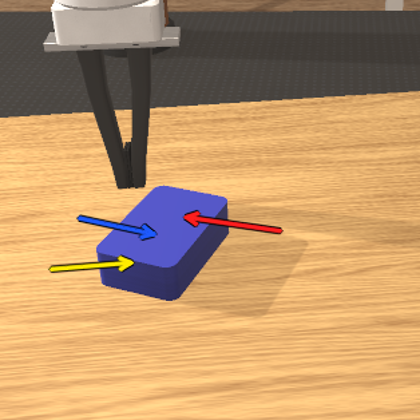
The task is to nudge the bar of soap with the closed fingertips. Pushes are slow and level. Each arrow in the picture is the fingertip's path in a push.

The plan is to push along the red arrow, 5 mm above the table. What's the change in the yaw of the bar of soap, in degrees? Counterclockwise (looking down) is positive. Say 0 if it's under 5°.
36
